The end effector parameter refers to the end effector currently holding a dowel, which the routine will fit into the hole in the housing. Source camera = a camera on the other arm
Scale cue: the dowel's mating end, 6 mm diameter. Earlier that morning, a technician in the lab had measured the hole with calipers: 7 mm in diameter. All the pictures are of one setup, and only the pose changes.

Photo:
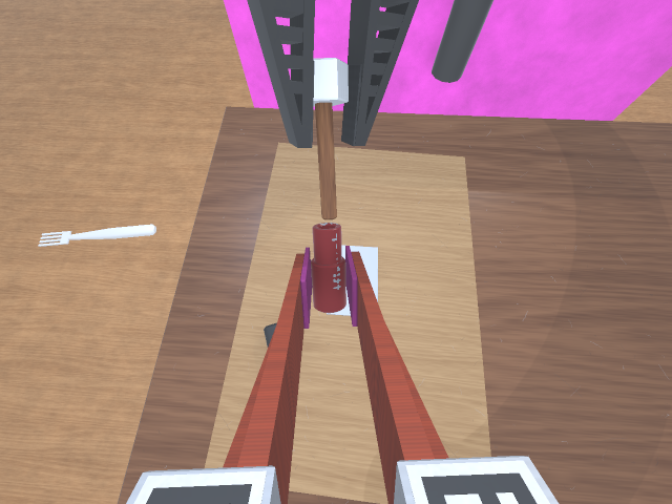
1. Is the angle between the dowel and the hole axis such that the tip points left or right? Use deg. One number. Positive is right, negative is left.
+1
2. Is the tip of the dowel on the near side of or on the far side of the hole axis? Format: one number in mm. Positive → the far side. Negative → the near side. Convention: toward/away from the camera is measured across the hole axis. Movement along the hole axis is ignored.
-3
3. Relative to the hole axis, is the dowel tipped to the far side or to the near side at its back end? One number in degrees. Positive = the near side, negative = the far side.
-1

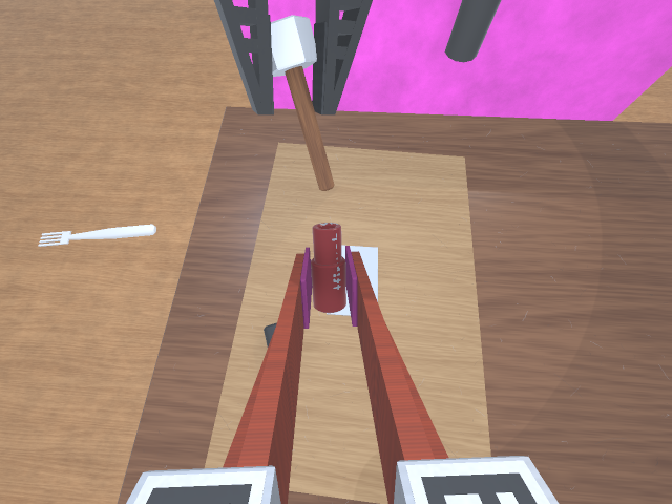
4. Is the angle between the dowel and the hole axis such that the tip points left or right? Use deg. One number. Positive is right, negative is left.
+14
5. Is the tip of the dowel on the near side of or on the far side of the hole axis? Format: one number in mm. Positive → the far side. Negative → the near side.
-1
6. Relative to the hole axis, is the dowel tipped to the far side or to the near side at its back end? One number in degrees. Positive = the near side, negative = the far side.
+6

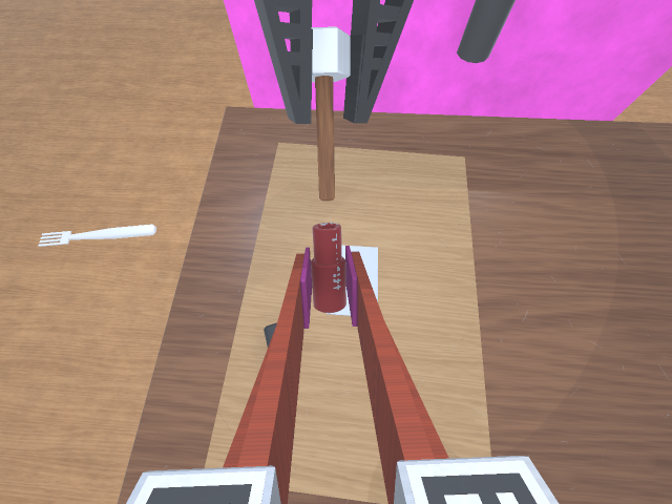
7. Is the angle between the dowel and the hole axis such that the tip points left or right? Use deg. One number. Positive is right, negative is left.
-1
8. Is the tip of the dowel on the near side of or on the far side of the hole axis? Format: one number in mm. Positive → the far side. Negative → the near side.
-4
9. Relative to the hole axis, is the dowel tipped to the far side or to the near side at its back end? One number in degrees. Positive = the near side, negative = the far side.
0

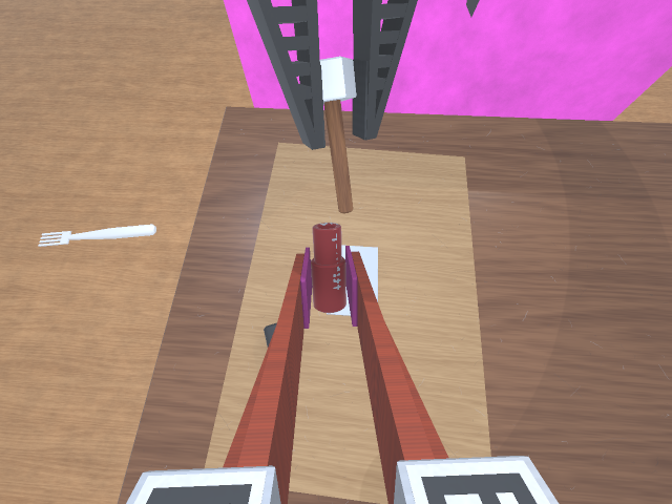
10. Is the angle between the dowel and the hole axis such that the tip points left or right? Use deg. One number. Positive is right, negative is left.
+6
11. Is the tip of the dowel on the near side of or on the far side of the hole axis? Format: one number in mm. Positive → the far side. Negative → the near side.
+3
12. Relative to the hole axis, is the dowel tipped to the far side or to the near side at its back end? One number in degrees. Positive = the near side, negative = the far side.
+3

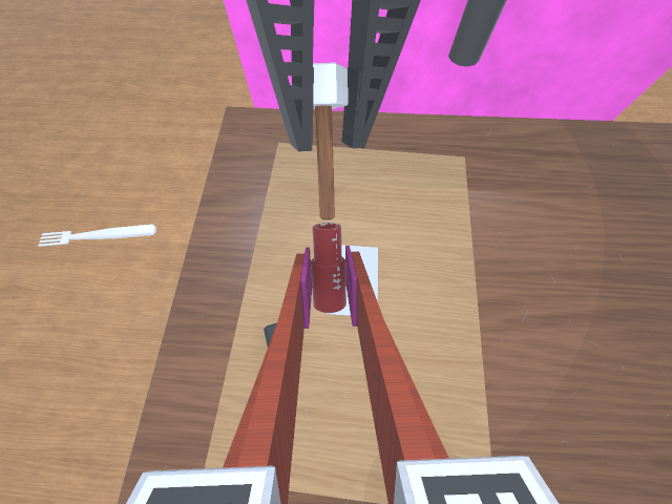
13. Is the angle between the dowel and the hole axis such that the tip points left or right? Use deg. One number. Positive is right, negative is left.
0
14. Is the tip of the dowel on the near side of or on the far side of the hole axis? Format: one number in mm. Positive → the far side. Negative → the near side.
0
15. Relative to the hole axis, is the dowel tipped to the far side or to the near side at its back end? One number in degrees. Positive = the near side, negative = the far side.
0
